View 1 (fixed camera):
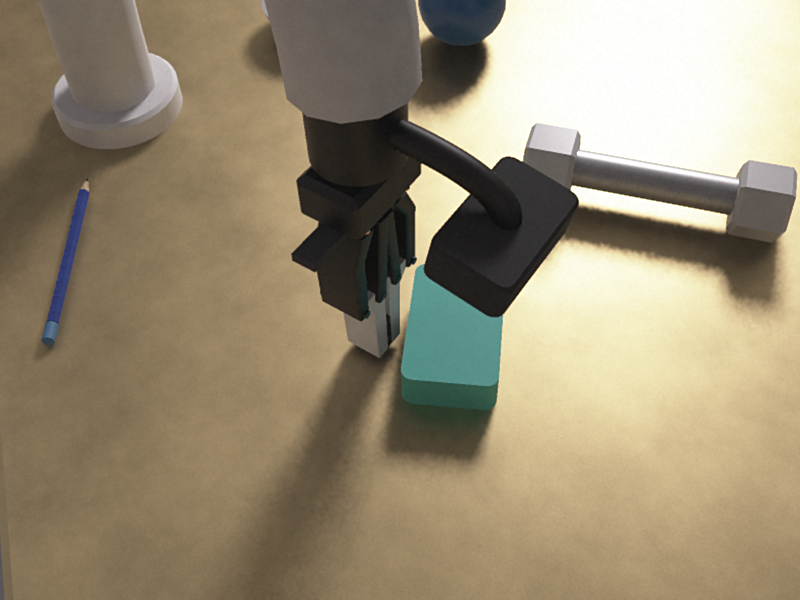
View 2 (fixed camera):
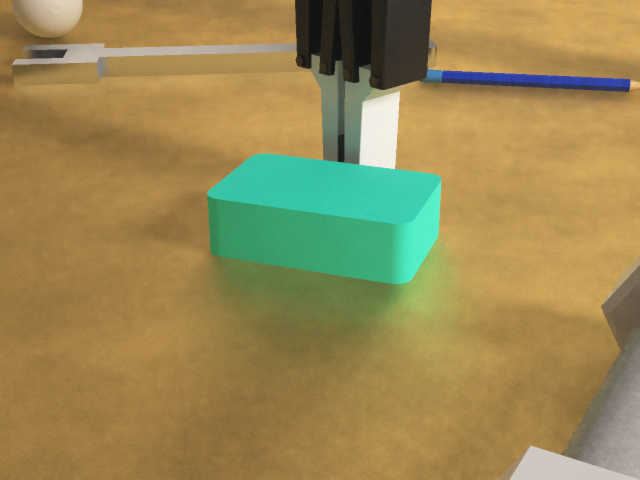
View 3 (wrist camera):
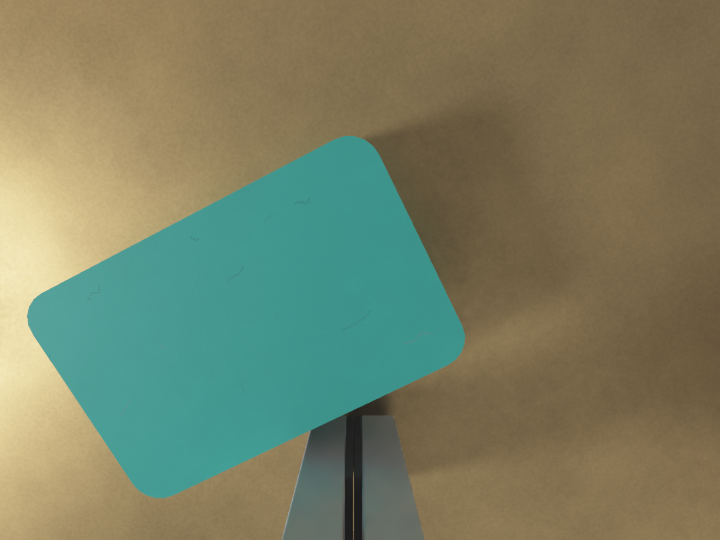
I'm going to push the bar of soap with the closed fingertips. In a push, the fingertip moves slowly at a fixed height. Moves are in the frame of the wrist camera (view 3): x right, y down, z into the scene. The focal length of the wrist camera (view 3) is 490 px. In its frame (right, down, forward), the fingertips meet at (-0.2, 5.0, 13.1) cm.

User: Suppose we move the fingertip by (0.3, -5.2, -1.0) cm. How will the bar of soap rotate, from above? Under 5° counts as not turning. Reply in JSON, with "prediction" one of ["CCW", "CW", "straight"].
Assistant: {"prediction": "CCW"}

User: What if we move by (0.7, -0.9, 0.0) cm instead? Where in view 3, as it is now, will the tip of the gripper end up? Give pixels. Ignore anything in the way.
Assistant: (379, 421)
